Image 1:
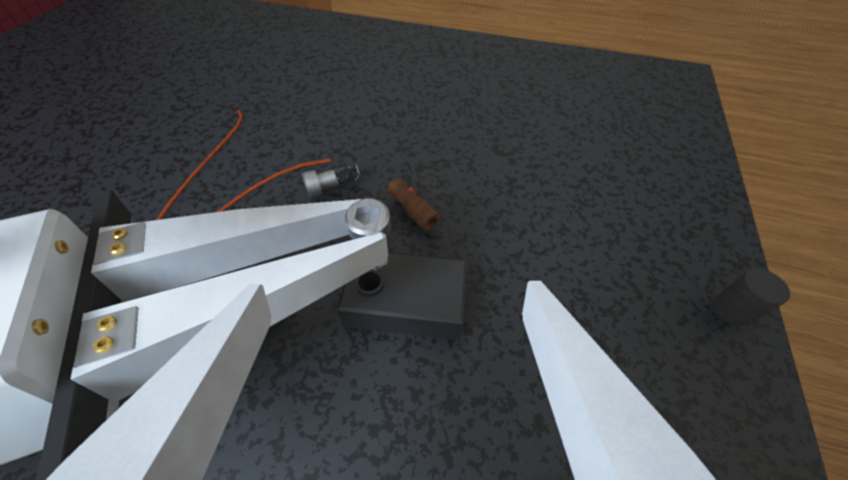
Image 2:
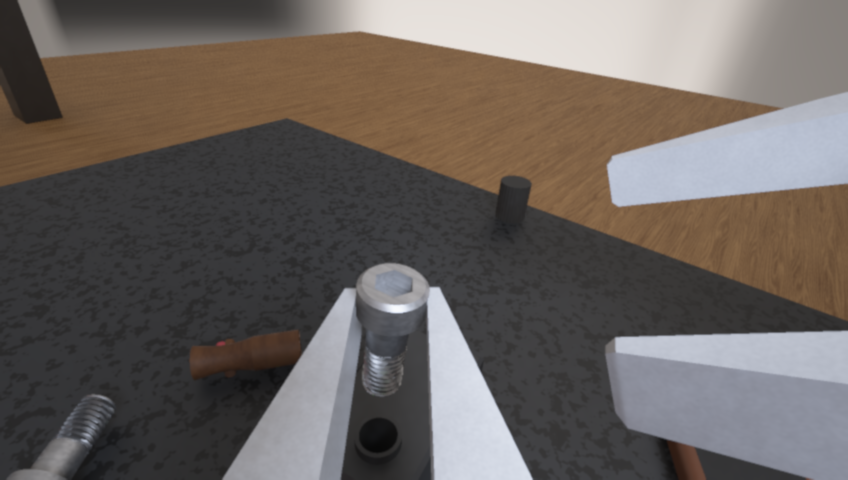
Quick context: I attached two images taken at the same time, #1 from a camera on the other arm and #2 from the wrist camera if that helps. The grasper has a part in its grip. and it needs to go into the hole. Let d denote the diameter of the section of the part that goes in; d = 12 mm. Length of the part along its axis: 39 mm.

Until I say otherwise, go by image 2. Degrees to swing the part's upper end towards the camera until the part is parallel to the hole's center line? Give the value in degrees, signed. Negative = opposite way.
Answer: -2

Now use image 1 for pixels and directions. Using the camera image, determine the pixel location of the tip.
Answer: (376, 259)

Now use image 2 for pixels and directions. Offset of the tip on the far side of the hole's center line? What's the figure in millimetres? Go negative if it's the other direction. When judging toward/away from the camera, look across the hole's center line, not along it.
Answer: 5.6

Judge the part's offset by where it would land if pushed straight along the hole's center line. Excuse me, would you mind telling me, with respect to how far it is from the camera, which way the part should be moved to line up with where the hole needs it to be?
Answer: Nearer the camera

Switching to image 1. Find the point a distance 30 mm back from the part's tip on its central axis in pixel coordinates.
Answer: (369, 226)

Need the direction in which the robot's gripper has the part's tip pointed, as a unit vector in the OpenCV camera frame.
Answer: [0.00, 0.53, 0.85]

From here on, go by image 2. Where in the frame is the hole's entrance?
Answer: (378, 434)

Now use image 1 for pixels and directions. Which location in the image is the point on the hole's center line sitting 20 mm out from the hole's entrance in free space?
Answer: (365, 260)

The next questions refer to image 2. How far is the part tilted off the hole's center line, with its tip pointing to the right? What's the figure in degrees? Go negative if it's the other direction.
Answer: -4

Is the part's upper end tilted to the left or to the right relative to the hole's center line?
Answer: Right

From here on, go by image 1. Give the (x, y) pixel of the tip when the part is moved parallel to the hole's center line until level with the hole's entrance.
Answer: (379, 278)

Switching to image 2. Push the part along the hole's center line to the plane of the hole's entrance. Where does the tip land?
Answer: (380, 418)

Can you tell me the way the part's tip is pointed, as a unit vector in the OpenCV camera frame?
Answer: [-0.14, 0.82, 0.56]

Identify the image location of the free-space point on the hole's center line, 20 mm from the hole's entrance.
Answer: (378, 392)

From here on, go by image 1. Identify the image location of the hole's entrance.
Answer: (369, 281)

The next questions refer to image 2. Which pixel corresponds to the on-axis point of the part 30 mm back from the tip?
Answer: (390, 308)

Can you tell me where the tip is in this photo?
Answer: (381, 381)
